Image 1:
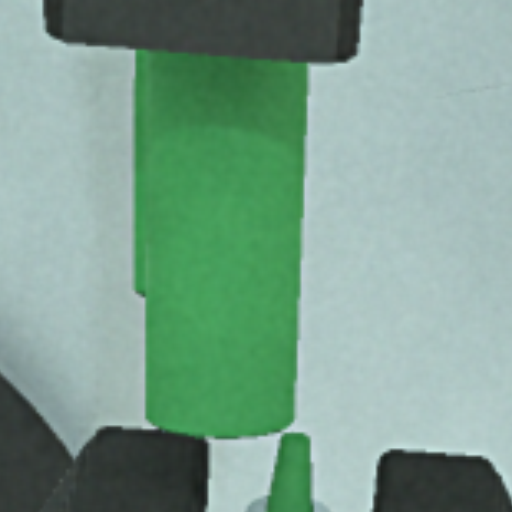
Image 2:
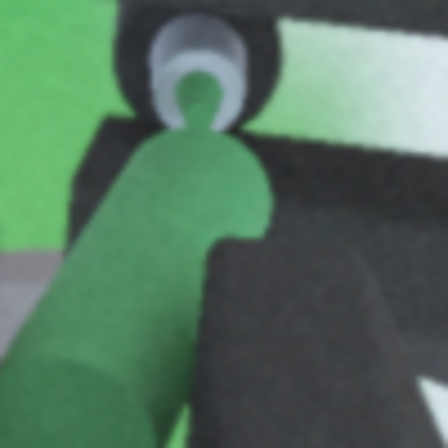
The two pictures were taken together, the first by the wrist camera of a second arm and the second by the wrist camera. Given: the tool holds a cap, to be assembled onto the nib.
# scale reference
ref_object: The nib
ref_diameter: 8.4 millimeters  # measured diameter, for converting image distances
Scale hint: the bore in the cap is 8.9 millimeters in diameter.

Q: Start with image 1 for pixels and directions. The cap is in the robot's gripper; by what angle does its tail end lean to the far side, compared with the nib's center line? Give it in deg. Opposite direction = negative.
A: 11

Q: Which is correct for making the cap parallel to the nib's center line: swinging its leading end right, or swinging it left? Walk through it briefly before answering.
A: Leading end at (219,420)
20 mm back along its center line: (225,175)
If it were straight, that would be at (232,185)
The difference has a component of 8.9 px left
At about 12.76 px/mm, that's 8.9 / 12.76 = 0.7 mm
Its tail end leans asin(0.7 / 20) = 2° that way, so its leading end points right
So: Left
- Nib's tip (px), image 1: (295,438)
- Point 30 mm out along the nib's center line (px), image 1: (325,76)
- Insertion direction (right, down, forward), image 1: [-0.07, 0.86, 0.50]
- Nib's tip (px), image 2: (199,118)
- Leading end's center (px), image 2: (196,198)
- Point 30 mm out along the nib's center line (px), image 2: (203,243)
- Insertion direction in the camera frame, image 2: [0.04, -0.40, 0.91]
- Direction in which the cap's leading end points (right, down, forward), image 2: [0.23, -0.41, 0.88]
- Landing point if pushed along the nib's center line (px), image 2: (196,193)
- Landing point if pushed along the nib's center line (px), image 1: (219,434)

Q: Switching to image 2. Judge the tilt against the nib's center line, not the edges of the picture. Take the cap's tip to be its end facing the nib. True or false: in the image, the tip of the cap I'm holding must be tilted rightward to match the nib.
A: False

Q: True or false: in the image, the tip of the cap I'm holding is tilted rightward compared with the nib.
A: True
